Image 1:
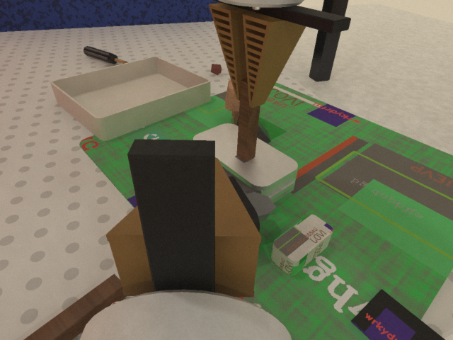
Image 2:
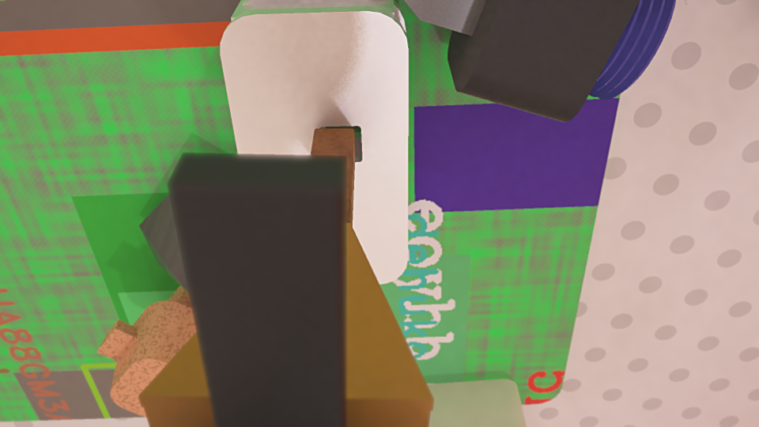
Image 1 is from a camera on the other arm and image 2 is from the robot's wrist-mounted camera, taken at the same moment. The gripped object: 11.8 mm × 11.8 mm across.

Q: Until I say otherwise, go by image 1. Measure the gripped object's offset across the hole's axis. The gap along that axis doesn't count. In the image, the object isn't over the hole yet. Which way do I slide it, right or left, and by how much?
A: Left, 1.1 mm

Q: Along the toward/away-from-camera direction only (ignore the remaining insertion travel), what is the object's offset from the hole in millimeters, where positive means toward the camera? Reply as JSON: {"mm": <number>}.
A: {"mm": -1.6}

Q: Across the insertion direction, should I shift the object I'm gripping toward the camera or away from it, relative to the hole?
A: I should shift it toward the camera.

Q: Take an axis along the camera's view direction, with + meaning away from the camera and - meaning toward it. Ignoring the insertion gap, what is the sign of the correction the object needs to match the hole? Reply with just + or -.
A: -
